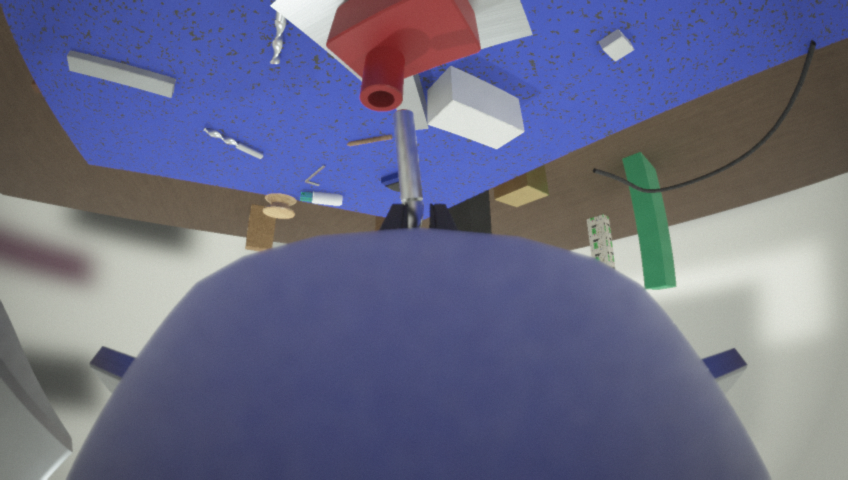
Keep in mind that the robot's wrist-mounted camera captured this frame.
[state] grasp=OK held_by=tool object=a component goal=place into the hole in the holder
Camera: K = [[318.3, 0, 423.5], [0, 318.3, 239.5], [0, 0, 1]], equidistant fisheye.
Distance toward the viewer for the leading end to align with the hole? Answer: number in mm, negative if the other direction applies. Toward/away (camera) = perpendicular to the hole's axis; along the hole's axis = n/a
+1

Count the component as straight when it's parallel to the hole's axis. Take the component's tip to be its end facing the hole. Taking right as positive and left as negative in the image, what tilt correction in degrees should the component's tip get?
8°

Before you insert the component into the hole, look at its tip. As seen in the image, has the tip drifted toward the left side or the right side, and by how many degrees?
The left side, 8 degrees

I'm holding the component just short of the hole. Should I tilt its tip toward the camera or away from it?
Away from the camera.

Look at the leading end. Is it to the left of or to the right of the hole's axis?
right
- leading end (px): (403, 112)
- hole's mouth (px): (381, 99)
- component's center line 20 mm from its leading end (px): (408, 169)
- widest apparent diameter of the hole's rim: 27 px
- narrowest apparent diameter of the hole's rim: 17 px
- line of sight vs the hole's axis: 50°
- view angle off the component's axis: 63°
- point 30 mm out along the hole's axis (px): (374, 178)
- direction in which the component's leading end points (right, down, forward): [-0.11, -0.99, 0.06]
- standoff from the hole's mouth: 5 mm
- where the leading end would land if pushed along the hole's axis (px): (403, 101)
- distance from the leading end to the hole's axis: 8 mm
